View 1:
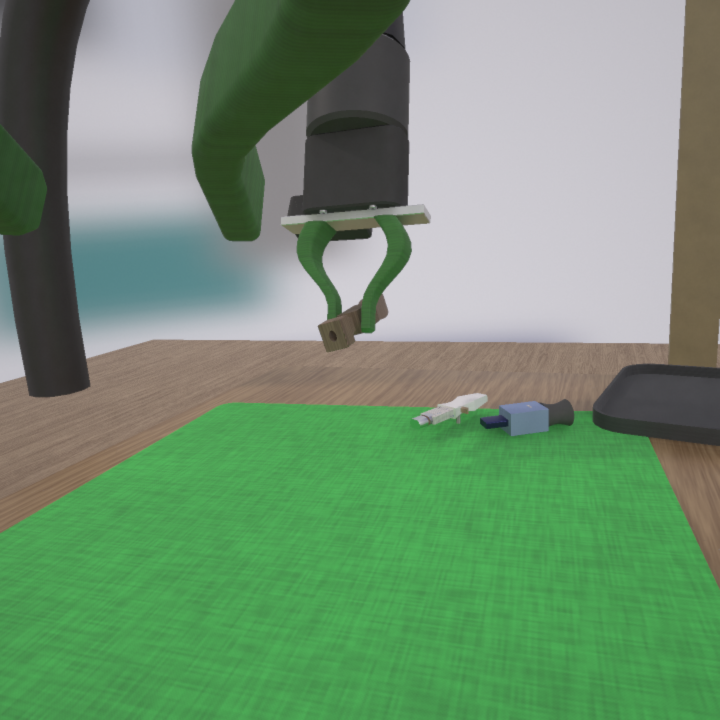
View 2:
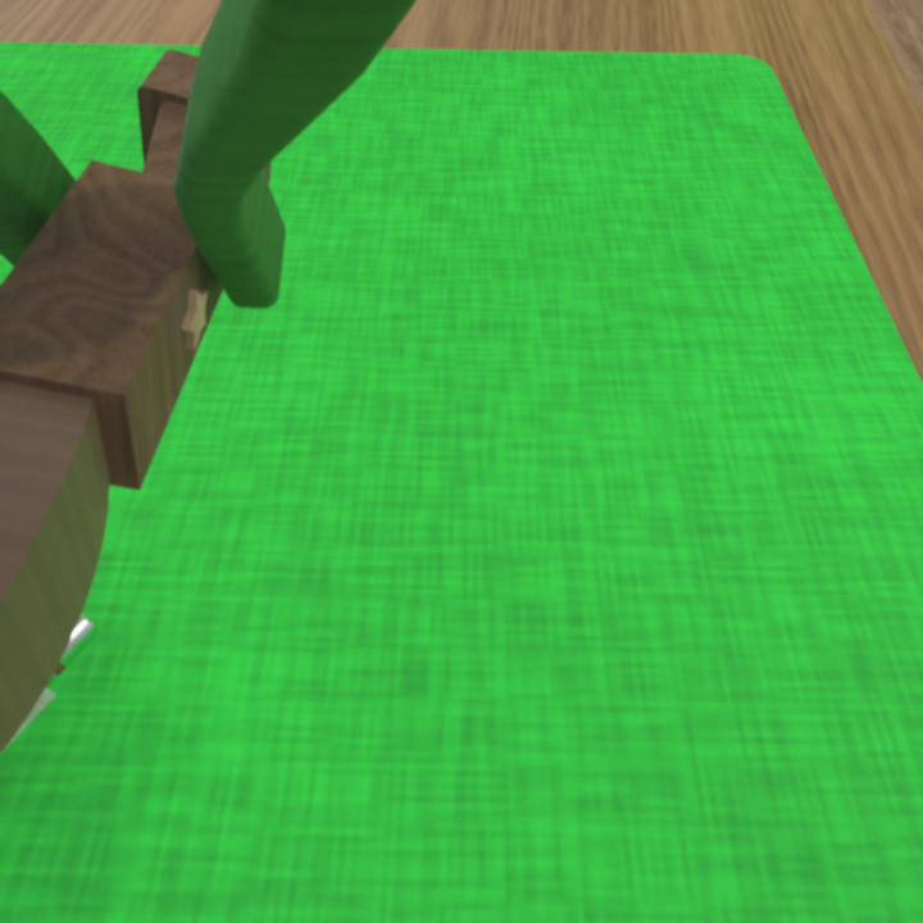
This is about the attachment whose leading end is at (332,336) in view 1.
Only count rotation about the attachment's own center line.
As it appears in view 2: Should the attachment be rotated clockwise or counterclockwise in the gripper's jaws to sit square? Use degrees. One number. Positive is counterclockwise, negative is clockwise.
13
